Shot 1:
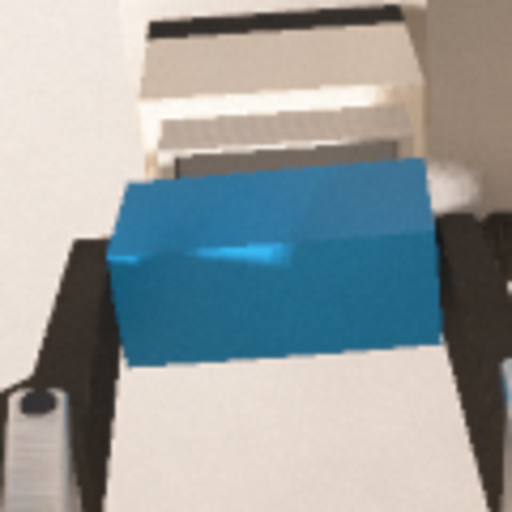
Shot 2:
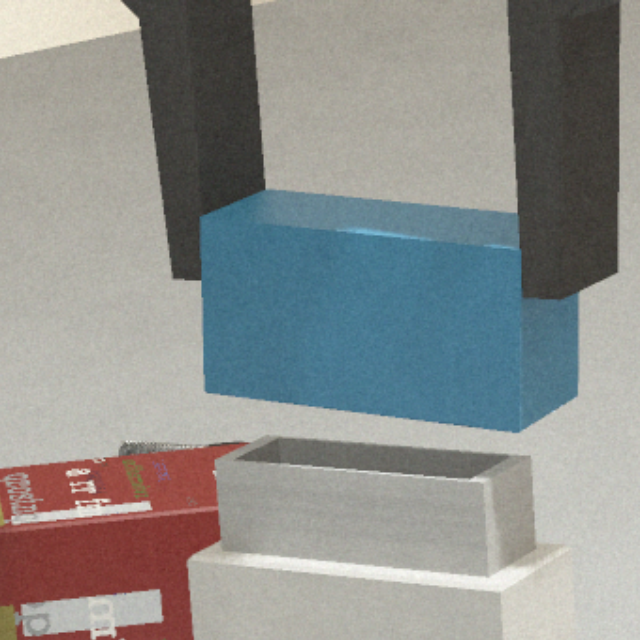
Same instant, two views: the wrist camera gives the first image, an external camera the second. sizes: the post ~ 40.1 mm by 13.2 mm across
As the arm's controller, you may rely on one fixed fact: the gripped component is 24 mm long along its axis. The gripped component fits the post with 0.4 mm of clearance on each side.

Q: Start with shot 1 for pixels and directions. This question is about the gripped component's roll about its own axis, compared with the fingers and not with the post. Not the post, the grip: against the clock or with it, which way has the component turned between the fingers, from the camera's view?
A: against

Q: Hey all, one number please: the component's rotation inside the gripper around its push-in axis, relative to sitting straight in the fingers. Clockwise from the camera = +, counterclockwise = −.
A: -3°

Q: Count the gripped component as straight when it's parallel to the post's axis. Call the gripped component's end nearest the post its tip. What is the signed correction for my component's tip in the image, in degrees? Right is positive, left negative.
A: -4°

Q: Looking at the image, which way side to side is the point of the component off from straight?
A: Right

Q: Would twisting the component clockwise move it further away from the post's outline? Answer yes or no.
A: No

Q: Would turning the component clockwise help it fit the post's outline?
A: Yes.

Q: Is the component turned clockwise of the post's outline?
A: No.

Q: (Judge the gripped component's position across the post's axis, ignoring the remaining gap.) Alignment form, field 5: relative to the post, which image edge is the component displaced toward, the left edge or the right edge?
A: Left edge

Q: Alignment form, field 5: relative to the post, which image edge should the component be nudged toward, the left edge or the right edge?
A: Right edge

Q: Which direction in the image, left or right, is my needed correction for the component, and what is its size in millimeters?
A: Right, 1.7 mm

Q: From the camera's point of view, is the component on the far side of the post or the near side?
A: The far side
